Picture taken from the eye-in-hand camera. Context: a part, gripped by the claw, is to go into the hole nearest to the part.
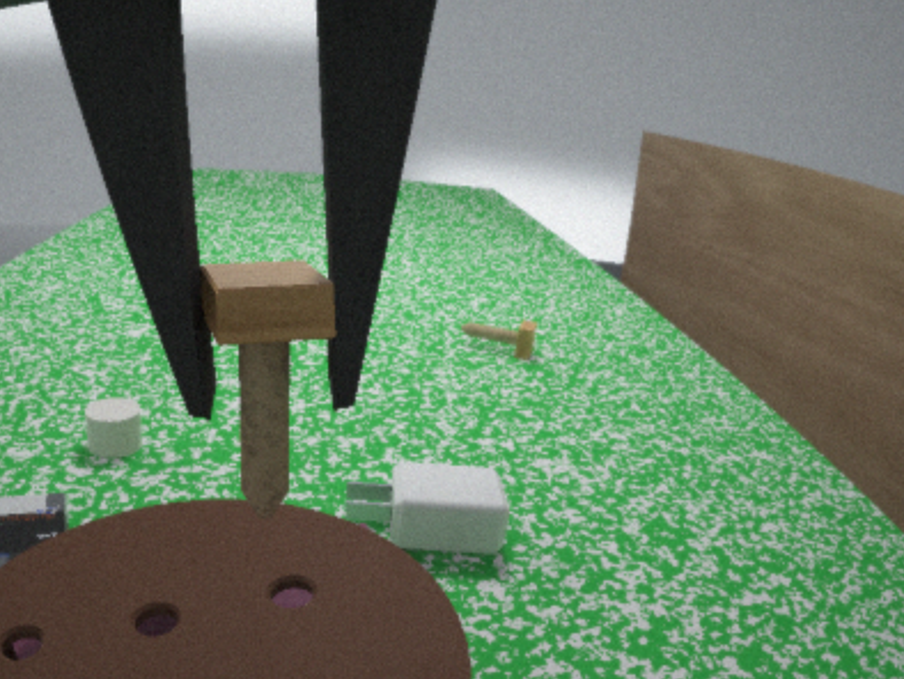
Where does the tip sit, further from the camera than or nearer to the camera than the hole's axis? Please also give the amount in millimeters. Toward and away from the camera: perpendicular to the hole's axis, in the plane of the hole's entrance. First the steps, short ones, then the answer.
Tip at (265,514), hole at (291,590)
Gap along the axis ≈ 20.7 mm
Pushed straight in, it lands at (275,602)
Its miss has a component of 9.5 px nearer to the camera
Scale that way ≈ 3.31 px/mm
Offset = 9.5 / 3.31 = 2.9 mm
Final answer: 2.9 mm nearer
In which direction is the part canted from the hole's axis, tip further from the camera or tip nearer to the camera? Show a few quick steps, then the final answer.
Tip at (265,514)
30 mm back along its center line: (264,352)
If it were straight, that would be at (249,356)
The difference has a component of 3.5 px further from the camera
At about 2.33 px/mm, that's 3.5 / 2.33 = 1.5 mm
Its rear end leans asin(1.5 / 30) = 3° that way, so its tip points nearer to the camera
Final answer: Nearer
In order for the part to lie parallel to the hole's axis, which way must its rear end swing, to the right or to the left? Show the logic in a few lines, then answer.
Tip at (265,514)
30 mm back along its center line: (264,352)
If it were straight, that would be at (249,356)
The difference has a component of 15.5 px to the right
At about 6.27 px/mm, that's 15.5 / 6.27 = 2.5 mm
Its rear end leans asin(2.5 / 30) = 5° that way, so its tip points to the left
Final answer: Left
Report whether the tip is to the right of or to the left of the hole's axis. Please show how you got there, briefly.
Tip at (265,514), hole at (291,590)
Gap along the axis ≈ 20.7 mm
Pushed straight in, it lands at (275,602)
Its miss has a component of 17.6 px to the left
Scale that way ≈ 5.17 px/mm
Offset = 17.6 / 5.17 = 3.4 mm
Final answer: Left
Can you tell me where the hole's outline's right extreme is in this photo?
(313,588)
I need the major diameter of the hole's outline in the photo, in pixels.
43
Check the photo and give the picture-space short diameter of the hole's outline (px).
28
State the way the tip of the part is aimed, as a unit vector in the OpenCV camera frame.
[-0.03, 0.93, 0.37]
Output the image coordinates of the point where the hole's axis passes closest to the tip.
(283,503)
